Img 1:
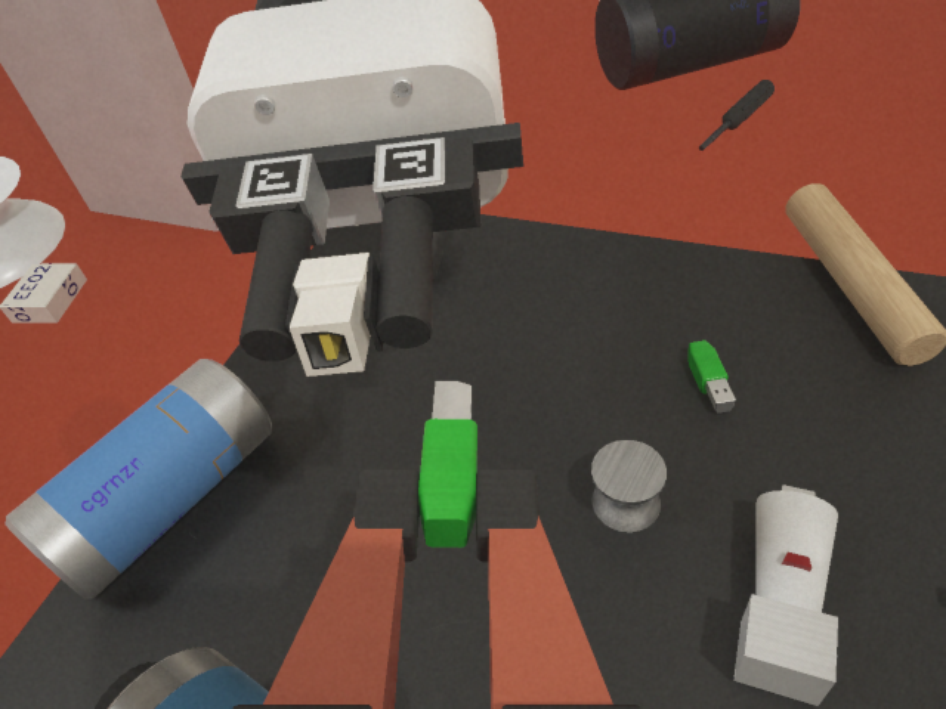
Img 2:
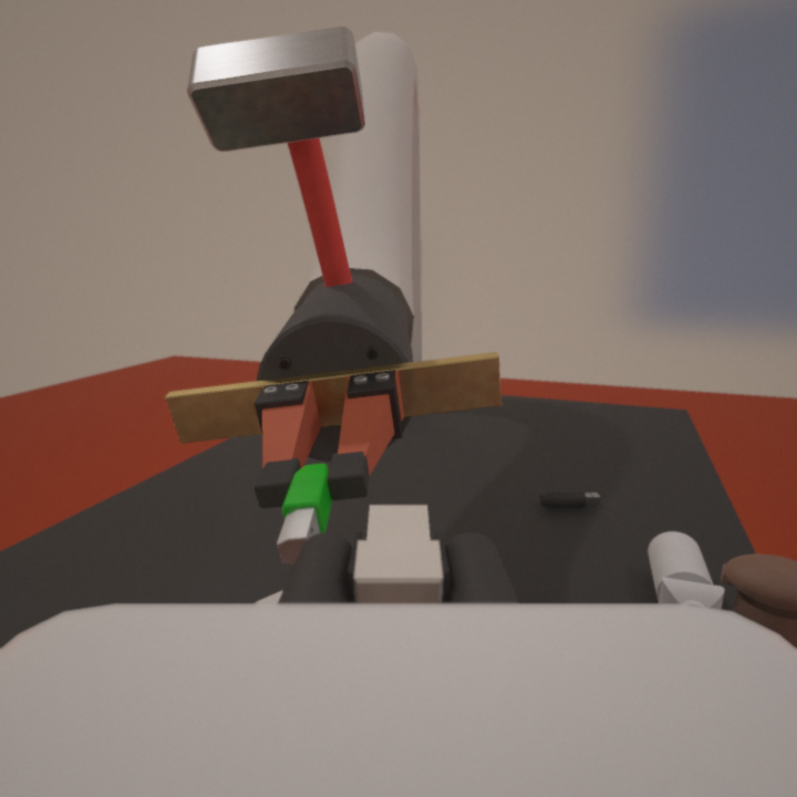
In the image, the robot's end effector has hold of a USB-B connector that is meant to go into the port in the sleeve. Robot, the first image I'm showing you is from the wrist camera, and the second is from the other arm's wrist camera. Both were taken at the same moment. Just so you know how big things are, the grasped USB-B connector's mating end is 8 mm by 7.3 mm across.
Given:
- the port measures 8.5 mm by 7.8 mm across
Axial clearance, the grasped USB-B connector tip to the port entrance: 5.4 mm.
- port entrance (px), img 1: (327, 349)
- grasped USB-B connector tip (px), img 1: (453, 394)
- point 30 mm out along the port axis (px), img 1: (299, 458)
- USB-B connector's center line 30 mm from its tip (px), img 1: (447, 512)
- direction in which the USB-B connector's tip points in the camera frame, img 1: [0.02, -0.64, 0.77]
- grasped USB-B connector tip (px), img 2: (294, 552)
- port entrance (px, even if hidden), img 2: (398, 530)
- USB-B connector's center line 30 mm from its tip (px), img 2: (314, 483)
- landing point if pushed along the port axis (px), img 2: (289, 568)
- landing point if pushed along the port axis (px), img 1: (454, 377)
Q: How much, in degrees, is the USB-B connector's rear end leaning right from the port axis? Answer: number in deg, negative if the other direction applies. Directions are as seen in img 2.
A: 1
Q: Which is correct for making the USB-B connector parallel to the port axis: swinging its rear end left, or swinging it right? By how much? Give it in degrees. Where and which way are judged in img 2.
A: left, 1 deg
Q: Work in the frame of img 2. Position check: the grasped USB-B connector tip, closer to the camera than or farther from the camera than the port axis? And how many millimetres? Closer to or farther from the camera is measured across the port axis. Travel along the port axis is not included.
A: farther, 14.4 mm
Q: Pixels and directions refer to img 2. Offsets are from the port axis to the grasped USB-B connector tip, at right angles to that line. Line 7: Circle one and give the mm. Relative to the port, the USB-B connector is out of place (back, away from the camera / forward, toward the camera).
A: Back, away from the camera, 14.4 mm
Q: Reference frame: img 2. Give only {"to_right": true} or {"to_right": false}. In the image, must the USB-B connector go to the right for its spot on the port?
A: {"to_right": true}
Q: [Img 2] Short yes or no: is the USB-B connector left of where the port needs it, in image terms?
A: Yes
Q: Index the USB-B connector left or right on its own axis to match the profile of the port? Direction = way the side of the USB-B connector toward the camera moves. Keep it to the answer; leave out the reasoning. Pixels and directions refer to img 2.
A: right
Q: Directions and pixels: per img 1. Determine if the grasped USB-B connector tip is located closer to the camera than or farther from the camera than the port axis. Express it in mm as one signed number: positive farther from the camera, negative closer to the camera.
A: 2.8
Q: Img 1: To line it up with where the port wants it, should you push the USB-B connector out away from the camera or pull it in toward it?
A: Pull in
